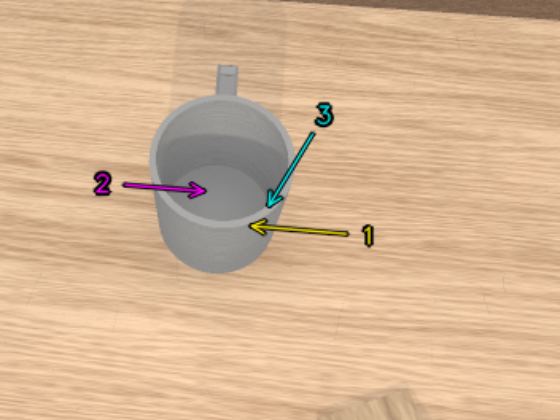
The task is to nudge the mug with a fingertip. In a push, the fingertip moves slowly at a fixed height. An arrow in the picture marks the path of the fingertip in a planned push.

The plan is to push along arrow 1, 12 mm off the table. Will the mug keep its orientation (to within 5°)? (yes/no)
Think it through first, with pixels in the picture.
The push goes from (346, 233) to (251, 226).
In the picture, it goes mostly left.
The center of mass is at (219, 184). Projected to the push's height, it's at (217, 199).
The push's line passes below the center of mass.
Pushing left, below the center of mass, turns it clockwise.
Answer: no
